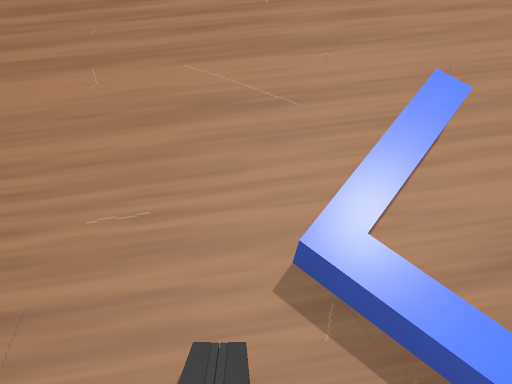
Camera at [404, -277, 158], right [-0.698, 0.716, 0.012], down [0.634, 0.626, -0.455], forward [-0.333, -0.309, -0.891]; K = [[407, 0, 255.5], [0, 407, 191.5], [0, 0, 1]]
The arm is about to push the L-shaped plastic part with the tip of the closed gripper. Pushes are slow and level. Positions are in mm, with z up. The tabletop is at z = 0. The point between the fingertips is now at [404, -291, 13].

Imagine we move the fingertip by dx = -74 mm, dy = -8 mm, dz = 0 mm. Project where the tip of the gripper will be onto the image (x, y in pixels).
[343, 207]

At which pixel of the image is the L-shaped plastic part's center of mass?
[396, 220]

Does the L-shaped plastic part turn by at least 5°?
Yes

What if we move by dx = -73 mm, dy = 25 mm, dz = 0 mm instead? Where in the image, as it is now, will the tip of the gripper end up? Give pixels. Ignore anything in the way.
[411, 267]
